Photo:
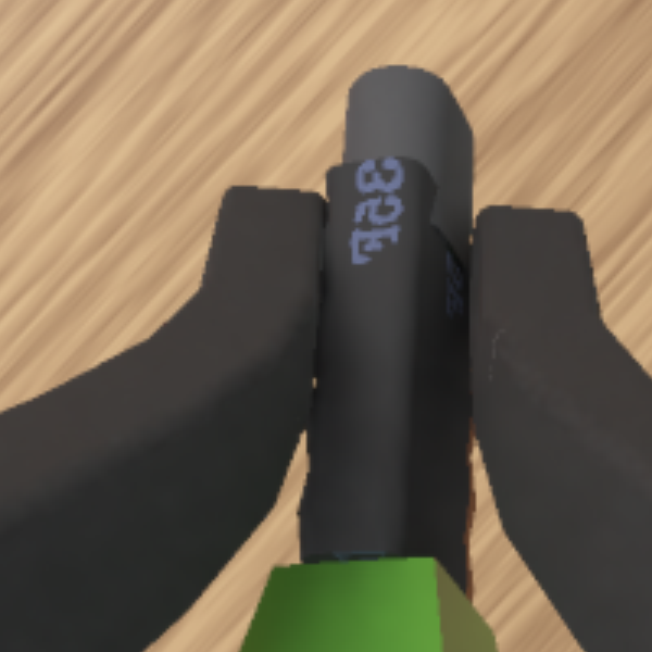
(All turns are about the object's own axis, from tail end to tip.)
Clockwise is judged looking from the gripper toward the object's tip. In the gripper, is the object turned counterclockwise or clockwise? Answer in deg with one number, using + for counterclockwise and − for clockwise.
21.2
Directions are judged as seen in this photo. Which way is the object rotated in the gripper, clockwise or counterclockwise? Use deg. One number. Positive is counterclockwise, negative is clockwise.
21.2
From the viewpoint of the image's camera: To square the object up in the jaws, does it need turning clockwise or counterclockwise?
clockwise
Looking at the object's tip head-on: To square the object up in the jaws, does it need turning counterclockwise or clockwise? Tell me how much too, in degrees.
counterclockwise, 21.2 deg
